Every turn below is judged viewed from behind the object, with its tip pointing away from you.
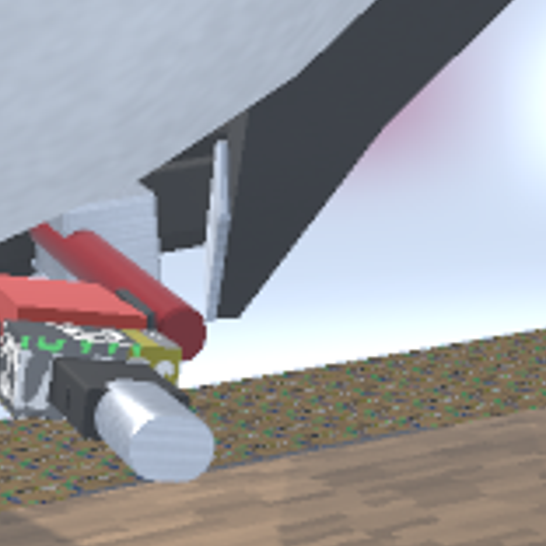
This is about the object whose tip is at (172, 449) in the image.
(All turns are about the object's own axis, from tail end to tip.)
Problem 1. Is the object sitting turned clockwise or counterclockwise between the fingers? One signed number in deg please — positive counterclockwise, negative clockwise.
15
